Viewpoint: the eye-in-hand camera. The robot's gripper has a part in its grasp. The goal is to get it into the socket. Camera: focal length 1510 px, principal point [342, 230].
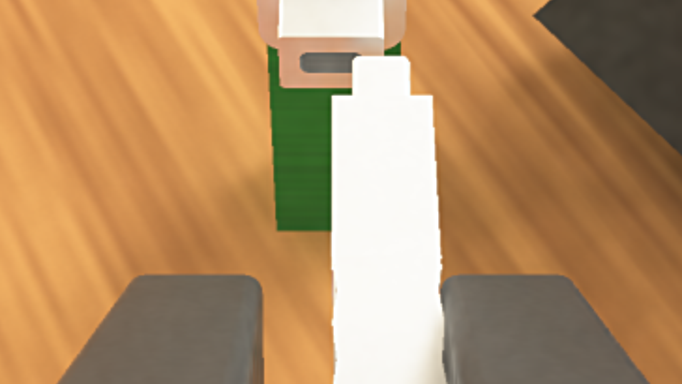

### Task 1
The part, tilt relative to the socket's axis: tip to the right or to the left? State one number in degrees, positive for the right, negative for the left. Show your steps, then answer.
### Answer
Tip at [380, 63]
30 mm back along its center line: [387, 375]
If it were straight, that would be at [387, 376]
The difference has a component of 0.7 px to the right
At about 15.17 px/mm, that's 0.7 / 15.17 = 0.0 mm
Its back end leans asin(0.0 / 30) = 0° that way
Final answer: 0

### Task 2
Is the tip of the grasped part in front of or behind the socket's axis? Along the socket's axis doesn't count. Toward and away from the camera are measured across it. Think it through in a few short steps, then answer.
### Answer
Tip at [380, 63], socket at [331, 62]
Gap along the axis ≈ 1.5 mm
Pushed straight in, it lands at [380, 50]
Its miss has a component of 11.6 px toward the viewer
Scale that way ≈ 9.26 px/mm
Offset = 11.6 / 9.26 = 1.3 mm
Final answer: In front
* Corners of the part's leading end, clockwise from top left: [352, 56], [409, 56], [408, 71], [352, 71]
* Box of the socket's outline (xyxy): [299, 52, 363, 73]
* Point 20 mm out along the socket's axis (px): [329, 254]
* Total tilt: 0°
